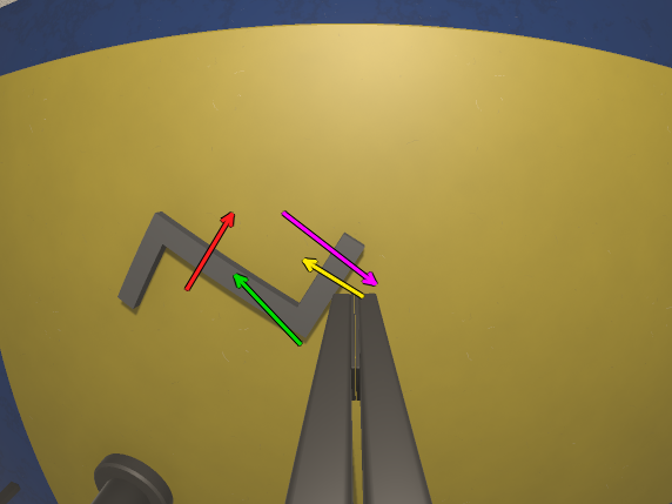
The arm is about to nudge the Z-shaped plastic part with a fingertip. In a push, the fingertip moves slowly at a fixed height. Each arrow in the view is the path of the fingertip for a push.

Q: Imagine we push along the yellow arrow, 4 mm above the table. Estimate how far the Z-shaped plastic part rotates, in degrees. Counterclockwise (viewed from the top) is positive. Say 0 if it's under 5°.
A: 10
